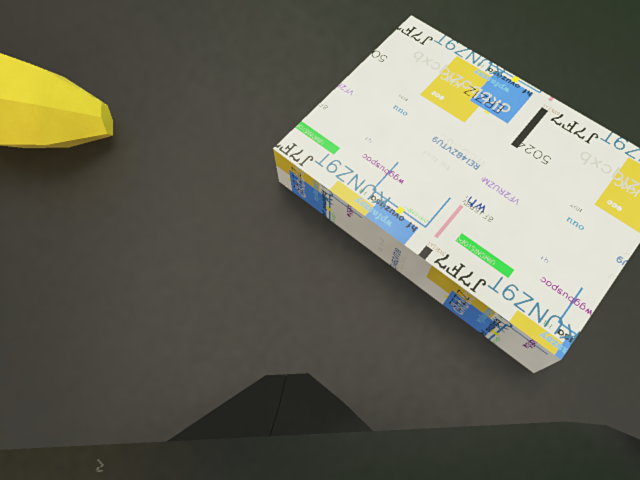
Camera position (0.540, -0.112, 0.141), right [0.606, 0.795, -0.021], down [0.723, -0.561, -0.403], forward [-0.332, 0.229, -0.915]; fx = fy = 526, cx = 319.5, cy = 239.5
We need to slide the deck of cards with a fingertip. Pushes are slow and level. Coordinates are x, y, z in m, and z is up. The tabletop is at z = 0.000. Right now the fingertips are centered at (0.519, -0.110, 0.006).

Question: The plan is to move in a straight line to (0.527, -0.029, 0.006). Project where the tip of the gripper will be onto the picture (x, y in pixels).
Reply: (536, 232)

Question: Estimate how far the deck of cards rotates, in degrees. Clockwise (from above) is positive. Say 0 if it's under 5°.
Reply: -35
